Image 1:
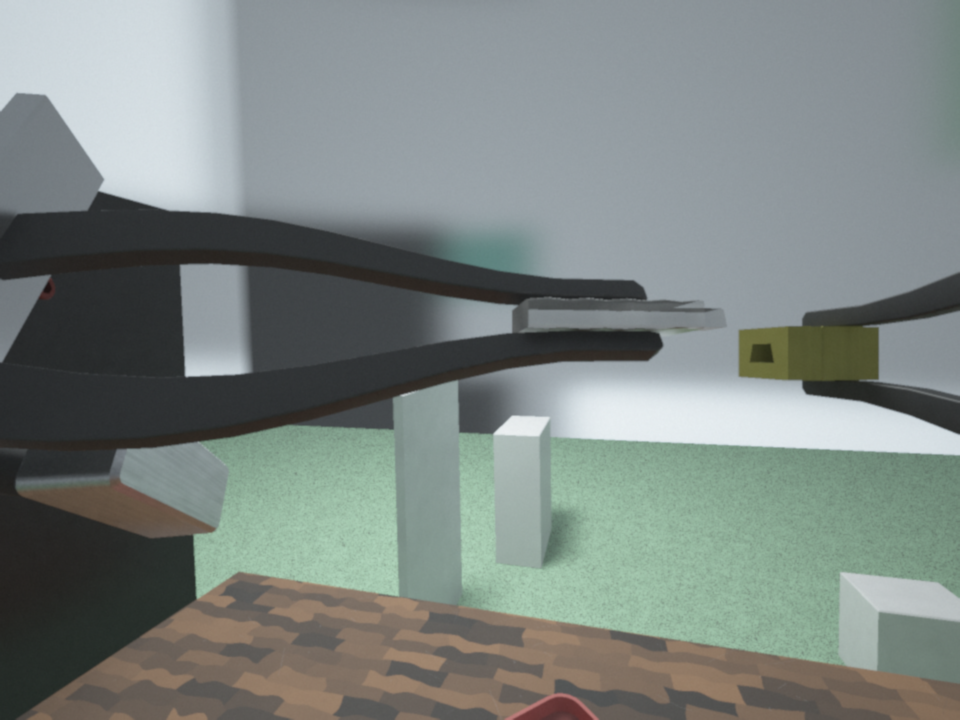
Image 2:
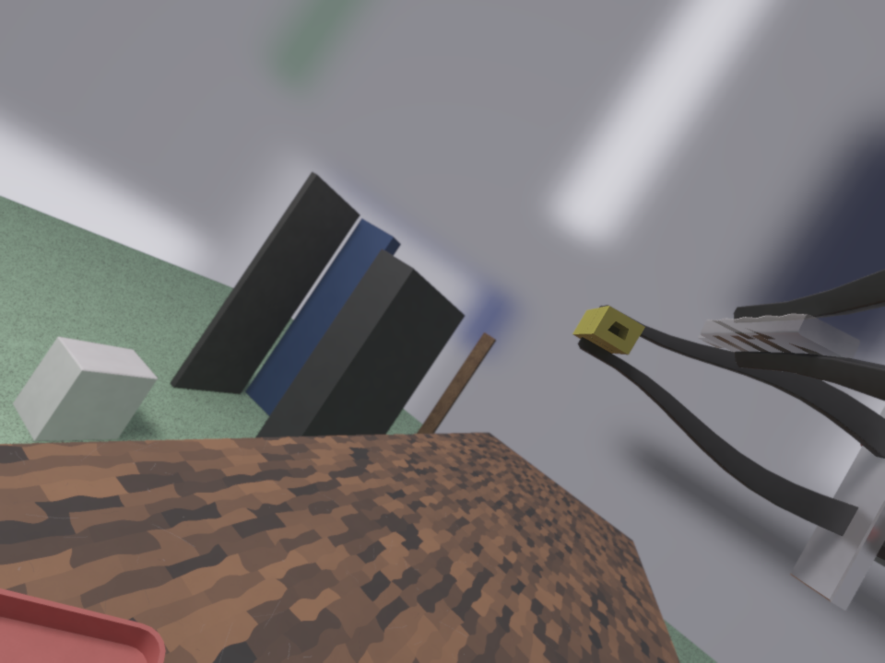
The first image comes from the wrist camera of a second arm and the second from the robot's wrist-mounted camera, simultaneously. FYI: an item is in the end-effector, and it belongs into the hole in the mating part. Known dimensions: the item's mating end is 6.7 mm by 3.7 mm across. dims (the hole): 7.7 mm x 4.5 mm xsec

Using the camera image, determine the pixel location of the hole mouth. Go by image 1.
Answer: (761,353)

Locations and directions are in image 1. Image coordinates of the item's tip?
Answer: (716,319)

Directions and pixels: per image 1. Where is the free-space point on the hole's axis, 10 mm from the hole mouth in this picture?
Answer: (723,353)

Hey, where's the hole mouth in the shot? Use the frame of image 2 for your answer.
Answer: (619,330)

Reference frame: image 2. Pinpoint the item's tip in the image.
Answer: (708,337)

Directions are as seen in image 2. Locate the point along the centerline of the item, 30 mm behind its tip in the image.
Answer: (791,337)

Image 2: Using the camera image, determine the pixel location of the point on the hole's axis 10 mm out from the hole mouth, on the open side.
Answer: (632,329)

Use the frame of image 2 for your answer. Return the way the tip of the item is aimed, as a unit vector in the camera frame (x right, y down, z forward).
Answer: [-0.01, 0.03, 1.00]

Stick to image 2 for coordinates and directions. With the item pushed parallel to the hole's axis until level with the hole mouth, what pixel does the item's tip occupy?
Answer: (666,337)

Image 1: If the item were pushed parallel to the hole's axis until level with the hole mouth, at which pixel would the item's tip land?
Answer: (823,321)

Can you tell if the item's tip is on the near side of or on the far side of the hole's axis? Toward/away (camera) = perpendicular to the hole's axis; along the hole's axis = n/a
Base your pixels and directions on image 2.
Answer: Far side

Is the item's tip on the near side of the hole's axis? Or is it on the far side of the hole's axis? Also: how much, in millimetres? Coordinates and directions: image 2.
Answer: Far side, 17.3 mm

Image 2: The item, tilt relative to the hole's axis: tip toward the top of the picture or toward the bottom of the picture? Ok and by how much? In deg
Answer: 0°

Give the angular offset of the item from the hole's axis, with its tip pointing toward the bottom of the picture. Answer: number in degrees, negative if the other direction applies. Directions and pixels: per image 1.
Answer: 0
